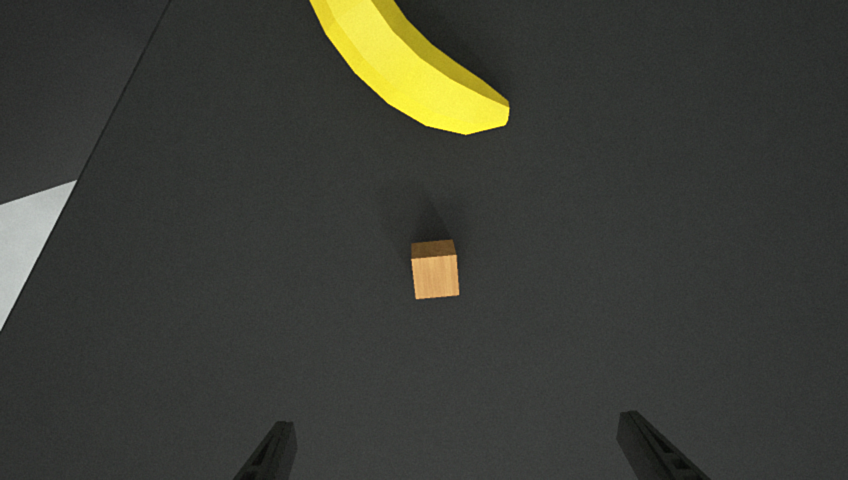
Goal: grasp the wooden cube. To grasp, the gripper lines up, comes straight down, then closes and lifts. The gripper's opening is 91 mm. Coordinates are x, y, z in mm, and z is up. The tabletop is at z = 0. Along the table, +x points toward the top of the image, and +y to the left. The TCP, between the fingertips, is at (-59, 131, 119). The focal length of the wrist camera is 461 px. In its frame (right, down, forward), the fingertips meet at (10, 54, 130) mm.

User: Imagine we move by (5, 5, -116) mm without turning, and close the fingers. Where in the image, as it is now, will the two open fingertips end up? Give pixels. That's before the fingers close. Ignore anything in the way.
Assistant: (339, 259) and (516, 255)

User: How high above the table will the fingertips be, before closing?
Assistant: 3 mm

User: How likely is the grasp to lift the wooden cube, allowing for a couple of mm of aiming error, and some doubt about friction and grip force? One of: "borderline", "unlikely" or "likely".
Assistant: likely

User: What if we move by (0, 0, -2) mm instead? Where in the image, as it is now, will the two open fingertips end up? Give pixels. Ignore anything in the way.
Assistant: (297, 429) and (614, 420)

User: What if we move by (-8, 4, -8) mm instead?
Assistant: (292, 437) and (591, 428)

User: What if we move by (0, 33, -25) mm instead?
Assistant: (213, 380) and (488, 373)

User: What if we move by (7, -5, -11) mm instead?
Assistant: (318, 386) and (620, 378)

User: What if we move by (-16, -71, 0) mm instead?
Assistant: (541, 473) and (843, 464)

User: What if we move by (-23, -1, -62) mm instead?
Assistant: (338, 368) and (552, 362)
